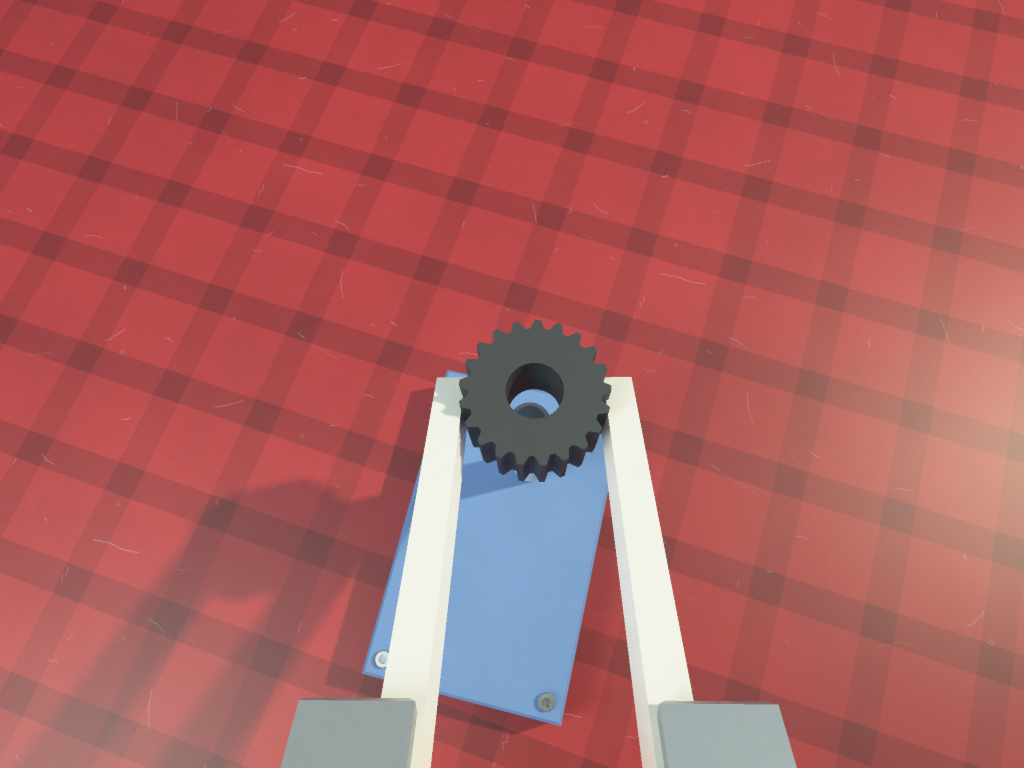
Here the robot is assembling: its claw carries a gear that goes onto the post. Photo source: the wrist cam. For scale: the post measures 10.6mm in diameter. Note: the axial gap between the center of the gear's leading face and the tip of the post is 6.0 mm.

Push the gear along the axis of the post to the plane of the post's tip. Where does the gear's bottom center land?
(534, 420)
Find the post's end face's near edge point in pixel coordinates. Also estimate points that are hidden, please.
(529, 436)
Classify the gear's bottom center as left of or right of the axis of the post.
Right
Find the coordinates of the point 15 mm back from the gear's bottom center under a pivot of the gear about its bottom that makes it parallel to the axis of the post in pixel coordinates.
(534, 396)
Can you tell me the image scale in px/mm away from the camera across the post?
3.9
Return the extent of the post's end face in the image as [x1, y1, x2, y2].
[513, 405, 545, 436]
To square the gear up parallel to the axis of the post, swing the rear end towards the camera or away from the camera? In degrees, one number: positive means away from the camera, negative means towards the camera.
0
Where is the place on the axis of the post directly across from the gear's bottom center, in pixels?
(529, 414)
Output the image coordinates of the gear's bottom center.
(534, 414)
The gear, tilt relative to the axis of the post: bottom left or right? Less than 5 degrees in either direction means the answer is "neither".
neither
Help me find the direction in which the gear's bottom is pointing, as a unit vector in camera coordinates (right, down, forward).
[0.03, 0.31, 0.95]
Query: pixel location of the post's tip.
(529, 421)
